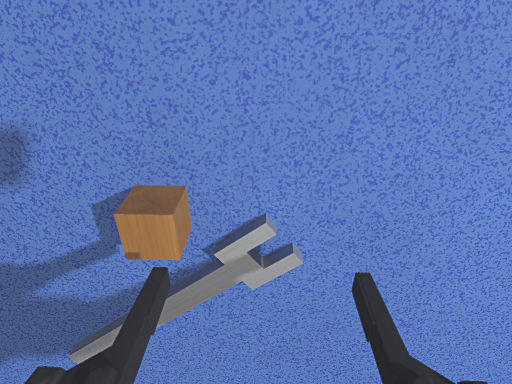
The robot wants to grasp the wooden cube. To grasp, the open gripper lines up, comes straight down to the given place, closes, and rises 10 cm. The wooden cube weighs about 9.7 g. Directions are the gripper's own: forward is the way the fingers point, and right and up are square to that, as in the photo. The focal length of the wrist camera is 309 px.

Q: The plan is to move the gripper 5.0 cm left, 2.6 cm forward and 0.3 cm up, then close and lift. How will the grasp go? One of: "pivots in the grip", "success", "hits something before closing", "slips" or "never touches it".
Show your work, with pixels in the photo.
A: Open fingertips: (77, 227) and (232, 231)
Their height above the table: 1.8 cm
Way in: clear.
The fingers overlap it by 0.7 cm from their tips.
Width at the pads: 2.4 cm
Once gripped, the pads press on it head-on.
Weight: about 9.7 g
Center of mass: (157, 221), 0.0 cm horizontally from the middle of where it's gripped
The pads can hold that.
Answer: success
